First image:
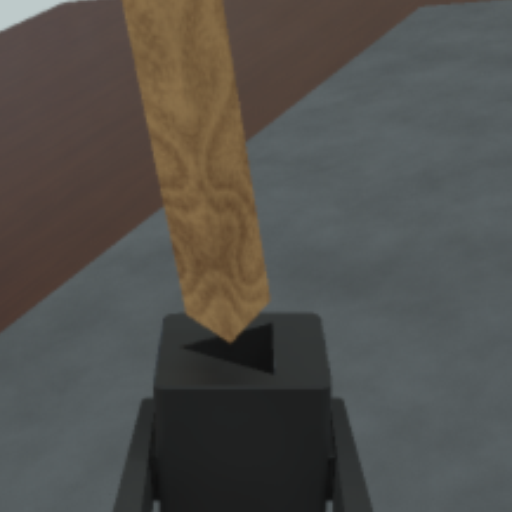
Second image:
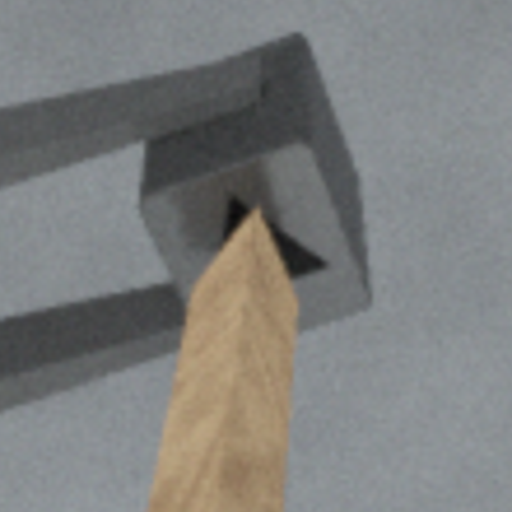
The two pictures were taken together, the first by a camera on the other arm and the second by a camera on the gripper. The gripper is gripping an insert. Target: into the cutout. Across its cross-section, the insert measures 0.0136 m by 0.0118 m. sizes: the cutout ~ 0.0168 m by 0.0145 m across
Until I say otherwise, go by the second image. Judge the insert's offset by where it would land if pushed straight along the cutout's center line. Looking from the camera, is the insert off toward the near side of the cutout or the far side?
Near side
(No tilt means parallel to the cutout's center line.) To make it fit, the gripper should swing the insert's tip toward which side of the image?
Left
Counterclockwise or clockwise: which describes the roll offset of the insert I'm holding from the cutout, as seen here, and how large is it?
Clockwise, 28°.
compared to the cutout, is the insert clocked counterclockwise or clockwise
clockwise
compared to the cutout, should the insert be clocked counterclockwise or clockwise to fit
counterclockwise
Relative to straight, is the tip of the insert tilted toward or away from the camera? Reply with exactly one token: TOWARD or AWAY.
AWAY
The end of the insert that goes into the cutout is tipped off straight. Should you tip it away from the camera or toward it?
toward
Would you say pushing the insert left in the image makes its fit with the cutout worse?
Yes
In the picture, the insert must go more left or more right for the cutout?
More right
